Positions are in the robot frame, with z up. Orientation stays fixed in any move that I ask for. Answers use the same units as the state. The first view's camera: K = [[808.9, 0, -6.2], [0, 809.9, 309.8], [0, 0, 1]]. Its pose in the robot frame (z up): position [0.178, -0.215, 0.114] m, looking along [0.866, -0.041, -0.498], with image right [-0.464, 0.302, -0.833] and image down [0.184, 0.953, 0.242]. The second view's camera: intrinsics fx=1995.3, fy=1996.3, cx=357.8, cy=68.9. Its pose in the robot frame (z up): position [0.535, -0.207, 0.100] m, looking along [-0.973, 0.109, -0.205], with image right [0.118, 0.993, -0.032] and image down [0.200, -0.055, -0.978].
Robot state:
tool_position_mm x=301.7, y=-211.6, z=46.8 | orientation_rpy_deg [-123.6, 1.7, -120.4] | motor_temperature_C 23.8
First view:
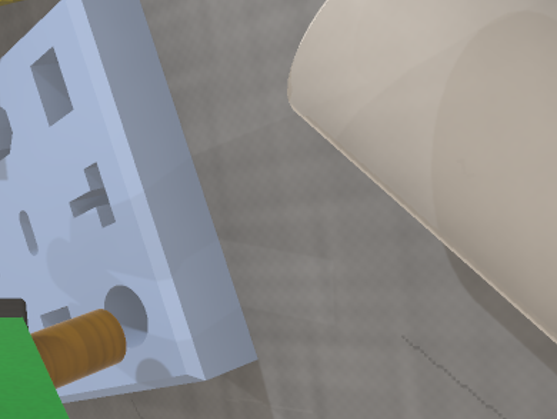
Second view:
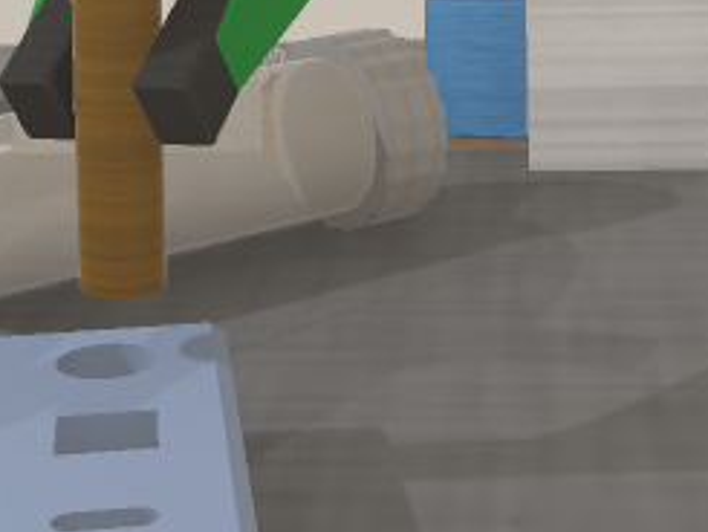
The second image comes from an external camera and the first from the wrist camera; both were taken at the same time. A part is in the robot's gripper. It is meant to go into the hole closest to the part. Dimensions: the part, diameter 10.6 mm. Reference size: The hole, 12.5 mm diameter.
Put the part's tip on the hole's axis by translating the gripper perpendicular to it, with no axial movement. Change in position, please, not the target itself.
x=3.5, y=-2.3, z=0.0
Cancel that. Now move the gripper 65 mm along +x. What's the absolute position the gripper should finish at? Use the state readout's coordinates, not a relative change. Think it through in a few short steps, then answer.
Now at x=301.7, y=-211.6, z=46.8
Move by x=65.0, y=0.0, z=0.0
x: 301.7 + 65.0 = 366.7
y: -211.6 + 0.0 = -211.6
z: 46.8 + 0.0 = 46.8
Final answer: x=366.7, y=-211.6, z=46.8
